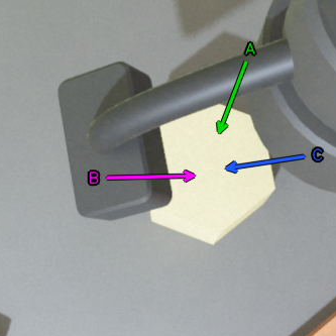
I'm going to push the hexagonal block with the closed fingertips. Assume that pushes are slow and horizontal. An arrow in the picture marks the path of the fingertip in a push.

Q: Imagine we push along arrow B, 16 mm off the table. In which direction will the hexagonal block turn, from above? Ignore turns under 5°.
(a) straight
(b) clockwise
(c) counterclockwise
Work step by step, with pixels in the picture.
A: The push goes from (107, 177) to (193, 175).
In the picture, it goes mostly right.
The center of mass is at (204, 172).
The push's line passes through the center of mass.
Pushing right, through the center of mass, slides it with almost no turn.
Answer: a
